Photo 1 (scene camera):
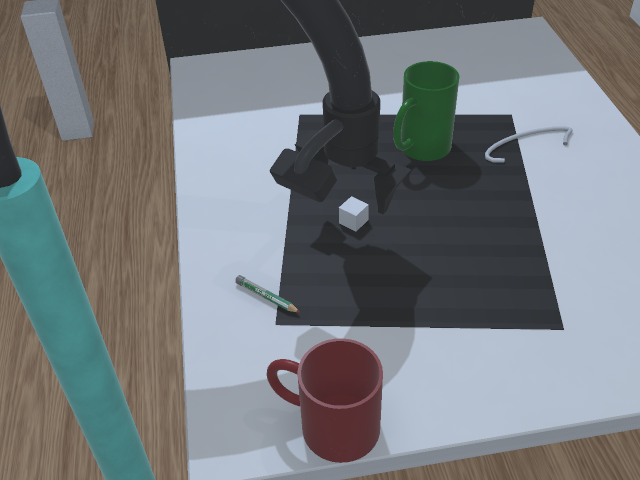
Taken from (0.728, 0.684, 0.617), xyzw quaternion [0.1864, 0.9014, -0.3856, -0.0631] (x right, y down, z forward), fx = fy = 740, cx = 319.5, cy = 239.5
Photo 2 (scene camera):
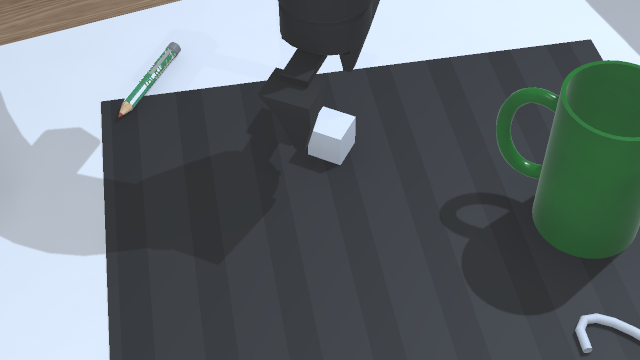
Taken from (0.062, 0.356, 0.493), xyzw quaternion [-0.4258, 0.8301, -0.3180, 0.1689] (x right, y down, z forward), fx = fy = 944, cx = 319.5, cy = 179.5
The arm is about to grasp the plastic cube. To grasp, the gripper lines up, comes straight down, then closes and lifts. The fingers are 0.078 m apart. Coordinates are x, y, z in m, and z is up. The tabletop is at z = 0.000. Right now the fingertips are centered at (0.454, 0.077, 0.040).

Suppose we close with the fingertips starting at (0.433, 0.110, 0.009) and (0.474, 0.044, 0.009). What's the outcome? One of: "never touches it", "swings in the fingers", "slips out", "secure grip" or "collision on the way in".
secure grip
